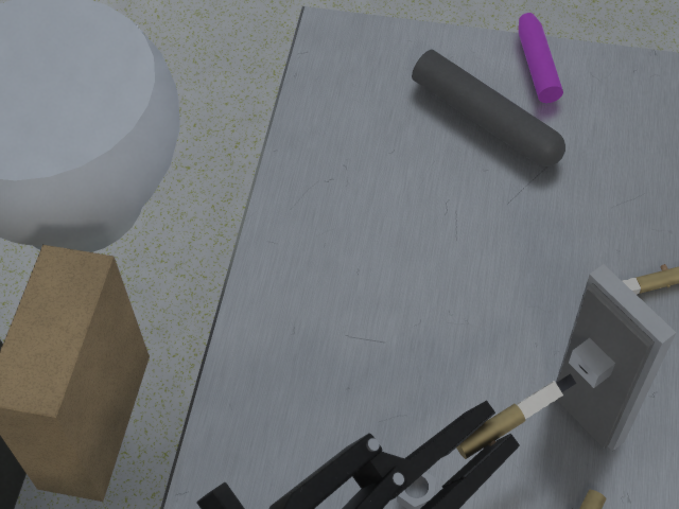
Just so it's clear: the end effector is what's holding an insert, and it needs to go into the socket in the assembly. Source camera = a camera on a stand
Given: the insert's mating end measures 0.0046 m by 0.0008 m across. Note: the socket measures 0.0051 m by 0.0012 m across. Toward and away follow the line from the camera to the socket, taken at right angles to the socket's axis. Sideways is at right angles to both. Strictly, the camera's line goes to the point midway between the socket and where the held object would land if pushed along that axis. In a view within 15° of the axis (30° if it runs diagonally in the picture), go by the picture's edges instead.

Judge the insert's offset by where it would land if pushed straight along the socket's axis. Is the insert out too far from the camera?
Yes
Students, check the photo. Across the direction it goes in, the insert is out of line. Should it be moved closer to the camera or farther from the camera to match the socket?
Closer
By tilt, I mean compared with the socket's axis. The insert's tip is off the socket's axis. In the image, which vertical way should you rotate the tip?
Up
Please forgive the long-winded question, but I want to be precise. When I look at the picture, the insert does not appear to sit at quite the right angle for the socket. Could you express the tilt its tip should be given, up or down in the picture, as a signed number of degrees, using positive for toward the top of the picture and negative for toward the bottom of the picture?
+5°
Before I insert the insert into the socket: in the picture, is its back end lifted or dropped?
Lifted
